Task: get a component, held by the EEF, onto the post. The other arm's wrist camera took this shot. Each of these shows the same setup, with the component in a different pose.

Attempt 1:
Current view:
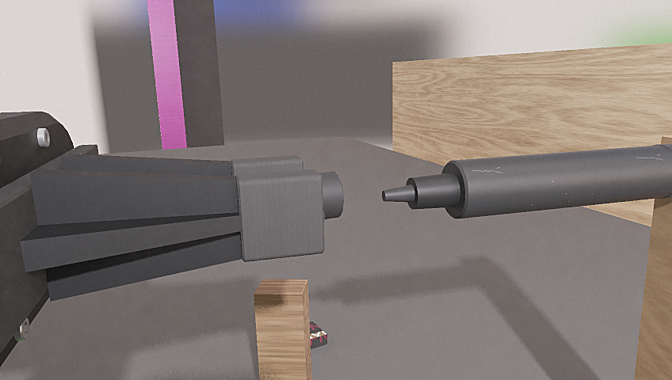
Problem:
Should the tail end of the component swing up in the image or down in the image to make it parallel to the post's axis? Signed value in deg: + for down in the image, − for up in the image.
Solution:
-2.1

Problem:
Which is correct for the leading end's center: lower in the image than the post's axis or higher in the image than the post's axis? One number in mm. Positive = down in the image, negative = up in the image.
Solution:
-2

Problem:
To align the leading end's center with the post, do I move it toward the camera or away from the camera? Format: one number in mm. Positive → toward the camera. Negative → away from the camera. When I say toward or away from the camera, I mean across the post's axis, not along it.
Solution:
6

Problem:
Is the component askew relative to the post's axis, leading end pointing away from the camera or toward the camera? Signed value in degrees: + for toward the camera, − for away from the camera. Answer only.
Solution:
-6.3
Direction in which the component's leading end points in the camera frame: [0.93, -0.11, 0.34]

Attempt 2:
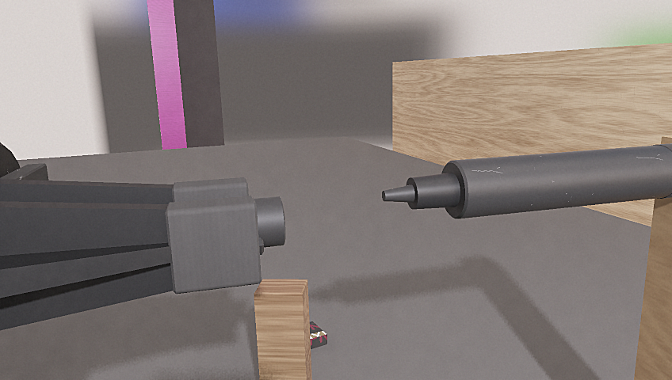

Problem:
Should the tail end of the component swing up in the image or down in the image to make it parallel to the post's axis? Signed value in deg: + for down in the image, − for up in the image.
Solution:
0.0

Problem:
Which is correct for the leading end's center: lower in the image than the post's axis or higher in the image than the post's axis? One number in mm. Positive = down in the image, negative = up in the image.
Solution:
4

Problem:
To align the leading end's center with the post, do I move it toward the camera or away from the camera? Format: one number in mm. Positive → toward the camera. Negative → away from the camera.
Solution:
4

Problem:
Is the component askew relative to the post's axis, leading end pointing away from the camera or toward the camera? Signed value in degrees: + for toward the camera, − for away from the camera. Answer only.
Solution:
0.0
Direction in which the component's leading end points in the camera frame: [0.97, -0.08, 0.23]

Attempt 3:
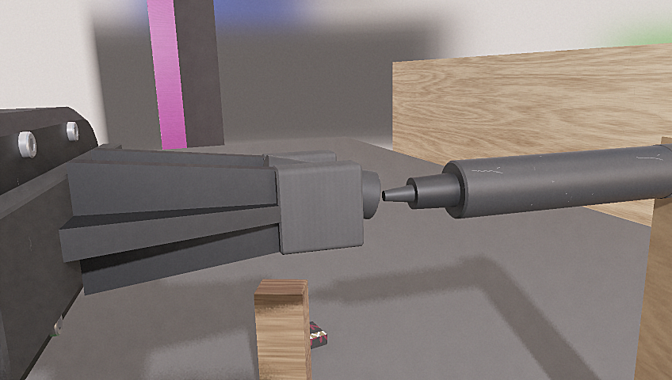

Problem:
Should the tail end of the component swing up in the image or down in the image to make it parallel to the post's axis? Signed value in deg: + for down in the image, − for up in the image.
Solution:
12.0

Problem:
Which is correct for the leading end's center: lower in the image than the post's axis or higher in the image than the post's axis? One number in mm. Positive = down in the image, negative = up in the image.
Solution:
0

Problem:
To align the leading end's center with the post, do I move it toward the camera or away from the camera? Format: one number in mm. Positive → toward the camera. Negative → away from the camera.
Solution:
0

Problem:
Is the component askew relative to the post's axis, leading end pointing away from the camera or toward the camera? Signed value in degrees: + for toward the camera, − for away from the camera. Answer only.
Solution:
-3.4
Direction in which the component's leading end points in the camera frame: [0.95, 0.13, 0.28]

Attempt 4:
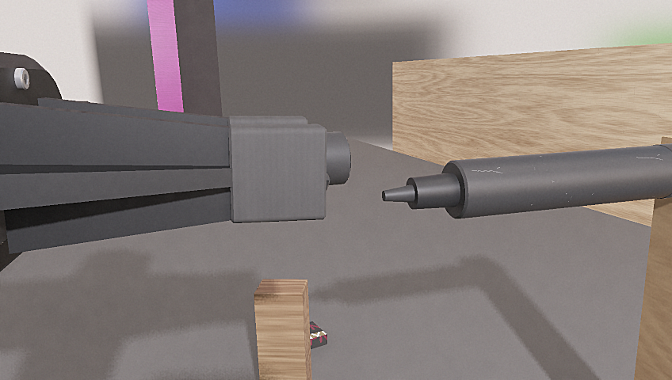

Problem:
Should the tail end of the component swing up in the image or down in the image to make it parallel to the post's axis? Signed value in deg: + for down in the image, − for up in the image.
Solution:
0.0

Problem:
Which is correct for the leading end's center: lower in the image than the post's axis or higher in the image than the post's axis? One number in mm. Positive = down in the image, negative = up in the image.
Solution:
-10

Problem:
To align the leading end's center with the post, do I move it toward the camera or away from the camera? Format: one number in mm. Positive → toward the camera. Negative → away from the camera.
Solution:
-8

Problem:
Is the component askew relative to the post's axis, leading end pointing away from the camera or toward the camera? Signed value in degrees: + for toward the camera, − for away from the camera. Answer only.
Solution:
-6.7
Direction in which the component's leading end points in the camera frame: [0.94, -0.08, 0.34]

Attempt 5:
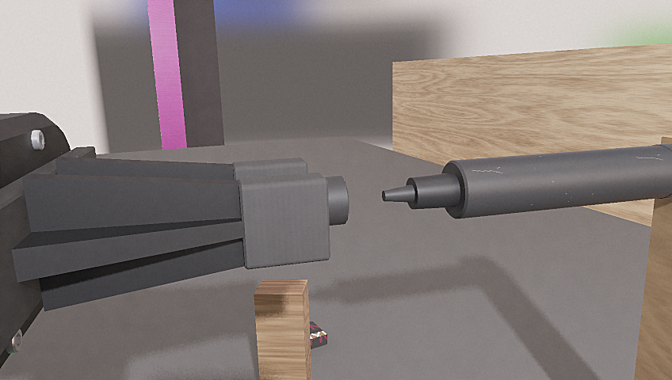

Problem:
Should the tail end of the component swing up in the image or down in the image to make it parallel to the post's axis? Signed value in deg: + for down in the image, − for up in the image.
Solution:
0.0

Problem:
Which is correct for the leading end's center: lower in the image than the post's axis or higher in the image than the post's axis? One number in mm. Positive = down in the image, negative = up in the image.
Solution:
0

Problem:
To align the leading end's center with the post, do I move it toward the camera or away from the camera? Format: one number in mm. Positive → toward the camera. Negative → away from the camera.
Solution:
0

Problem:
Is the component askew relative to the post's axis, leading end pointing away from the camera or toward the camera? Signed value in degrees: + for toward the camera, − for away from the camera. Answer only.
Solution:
0.0
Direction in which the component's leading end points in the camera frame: [0.97, -0.08, 0.23]

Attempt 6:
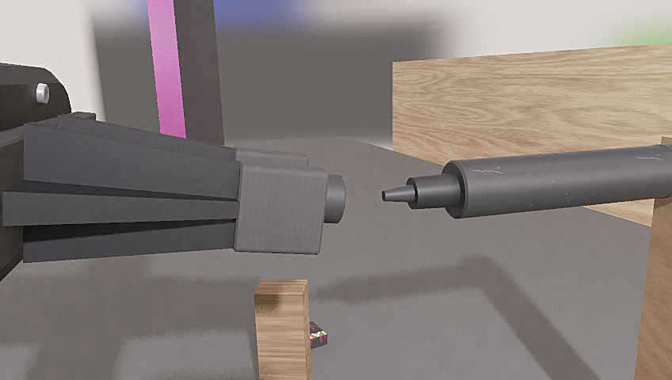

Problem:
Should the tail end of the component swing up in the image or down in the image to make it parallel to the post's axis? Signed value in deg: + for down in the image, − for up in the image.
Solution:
8.5

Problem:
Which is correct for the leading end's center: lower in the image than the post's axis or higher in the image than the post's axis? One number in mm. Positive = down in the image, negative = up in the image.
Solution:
0

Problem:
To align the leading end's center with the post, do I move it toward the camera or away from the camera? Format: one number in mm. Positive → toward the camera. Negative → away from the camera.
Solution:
0

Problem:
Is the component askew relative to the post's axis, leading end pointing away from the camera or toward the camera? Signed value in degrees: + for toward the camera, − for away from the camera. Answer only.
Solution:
-2.0
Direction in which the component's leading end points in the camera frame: [0.96, 0.07, 0.26]

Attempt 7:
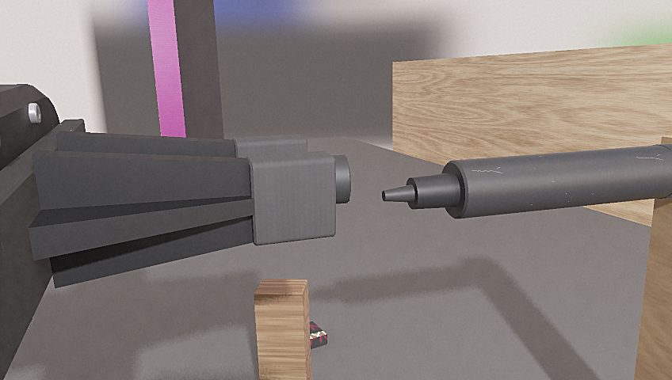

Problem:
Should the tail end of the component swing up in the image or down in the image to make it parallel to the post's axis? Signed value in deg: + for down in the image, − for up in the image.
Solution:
0.7

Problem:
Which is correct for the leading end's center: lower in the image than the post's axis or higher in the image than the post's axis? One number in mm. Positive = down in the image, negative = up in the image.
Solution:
-5

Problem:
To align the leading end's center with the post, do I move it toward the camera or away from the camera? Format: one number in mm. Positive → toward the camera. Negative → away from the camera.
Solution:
0

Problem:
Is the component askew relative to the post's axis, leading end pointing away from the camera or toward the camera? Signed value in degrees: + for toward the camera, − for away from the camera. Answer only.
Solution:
4.7
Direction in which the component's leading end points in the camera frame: [0.99, -0.07, 0.15]

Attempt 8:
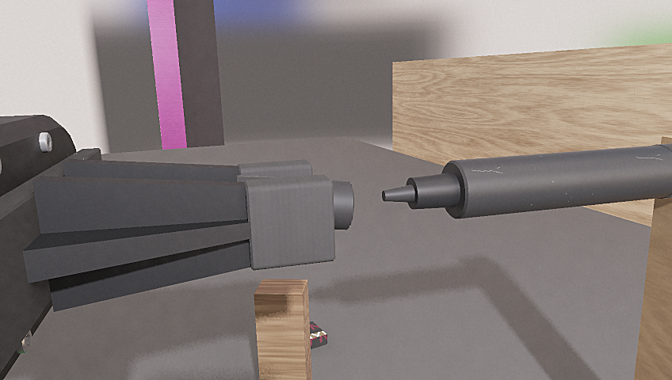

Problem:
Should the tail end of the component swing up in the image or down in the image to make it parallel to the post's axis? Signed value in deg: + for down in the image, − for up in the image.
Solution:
7.2

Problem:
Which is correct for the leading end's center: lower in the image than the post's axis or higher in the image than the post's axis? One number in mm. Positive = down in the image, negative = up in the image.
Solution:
2

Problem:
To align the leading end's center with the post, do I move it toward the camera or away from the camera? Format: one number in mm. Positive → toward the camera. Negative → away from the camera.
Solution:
0

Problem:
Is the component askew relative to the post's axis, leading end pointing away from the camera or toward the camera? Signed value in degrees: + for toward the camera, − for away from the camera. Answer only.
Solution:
0.3
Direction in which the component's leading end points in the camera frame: [0.97, 0.04, 0.22]
